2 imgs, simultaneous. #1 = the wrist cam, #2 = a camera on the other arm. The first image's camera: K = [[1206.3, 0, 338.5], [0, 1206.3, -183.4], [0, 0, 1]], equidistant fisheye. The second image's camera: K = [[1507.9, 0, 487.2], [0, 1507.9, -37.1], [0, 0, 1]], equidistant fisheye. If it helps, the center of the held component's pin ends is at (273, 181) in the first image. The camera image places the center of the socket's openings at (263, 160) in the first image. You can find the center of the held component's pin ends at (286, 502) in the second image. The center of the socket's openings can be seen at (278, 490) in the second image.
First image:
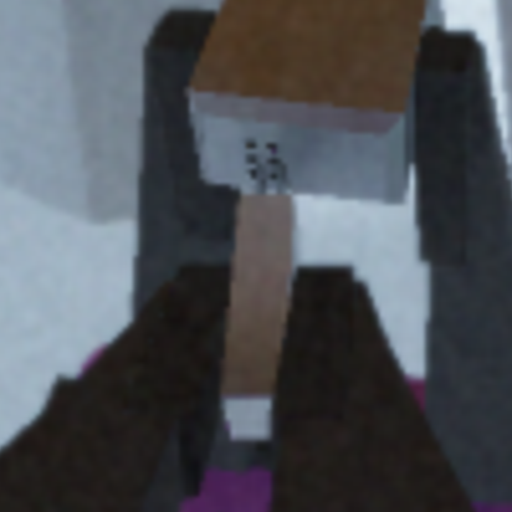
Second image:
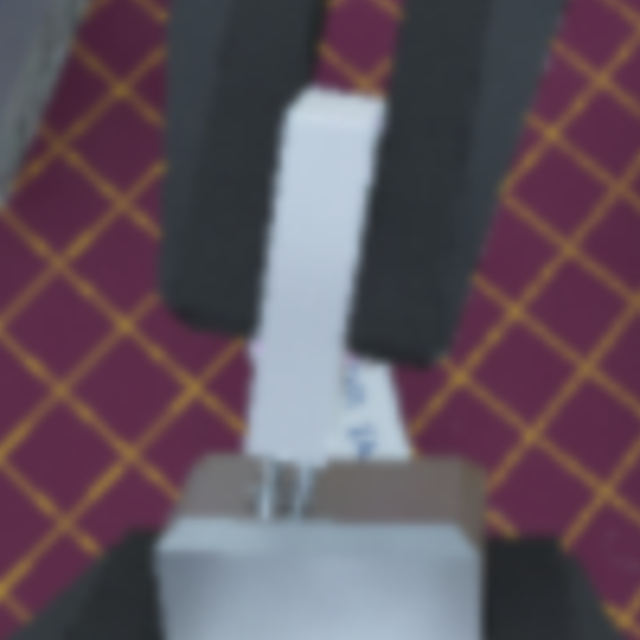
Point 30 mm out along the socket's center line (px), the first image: (195, 378)
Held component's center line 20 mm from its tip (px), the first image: (263, 321)
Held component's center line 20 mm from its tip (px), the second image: (316, 264)
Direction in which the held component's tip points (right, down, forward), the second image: [-0.15, 0.98, 0.11]
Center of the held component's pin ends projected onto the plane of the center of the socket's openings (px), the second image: (286, 507)
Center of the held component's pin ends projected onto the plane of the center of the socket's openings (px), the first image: (274, 178)

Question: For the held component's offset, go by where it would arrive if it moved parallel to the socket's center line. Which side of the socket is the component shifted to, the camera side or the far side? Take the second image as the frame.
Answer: The camera side, 3.0 mm.

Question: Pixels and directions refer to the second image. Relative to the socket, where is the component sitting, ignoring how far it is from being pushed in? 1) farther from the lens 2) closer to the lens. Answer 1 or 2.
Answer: 2

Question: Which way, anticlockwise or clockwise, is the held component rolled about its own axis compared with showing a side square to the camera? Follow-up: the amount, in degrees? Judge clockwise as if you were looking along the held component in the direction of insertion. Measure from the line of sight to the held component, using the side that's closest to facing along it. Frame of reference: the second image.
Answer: Hard to tell from this view: somewhere between 27° clockwise and 12° anticlockwise. I'd look again from closer, or from another side.

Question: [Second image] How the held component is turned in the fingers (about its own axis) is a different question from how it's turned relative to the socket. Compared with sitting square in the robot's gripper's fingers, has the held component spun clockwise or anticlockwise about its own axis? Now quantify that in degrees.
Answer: Unclear from this view: somewhere between 15° clockwise and 16° anticlockwise. A closer look or another angle would help.

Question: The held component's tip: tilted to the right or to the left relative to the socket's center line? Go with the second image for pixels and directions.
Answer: Left

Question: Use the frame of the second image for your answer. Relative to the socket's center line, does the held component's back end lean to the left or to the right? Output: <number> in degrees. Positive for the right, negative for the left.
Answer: 9

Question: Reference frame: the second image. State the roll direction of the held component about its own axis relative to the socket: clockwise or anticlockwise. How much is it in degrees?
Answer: Hard to tell from this view: somewhere between 12° clockwise and 20° anticlockwise. I'd look again from closer, or from another side.

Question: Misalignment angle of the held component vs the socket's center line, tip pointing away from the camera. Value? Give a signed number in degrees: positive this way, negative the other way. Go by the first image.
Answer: 3

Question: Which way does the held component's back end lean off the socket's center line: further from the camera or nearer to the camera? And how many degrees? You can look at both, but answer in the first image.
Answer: 3° nearer
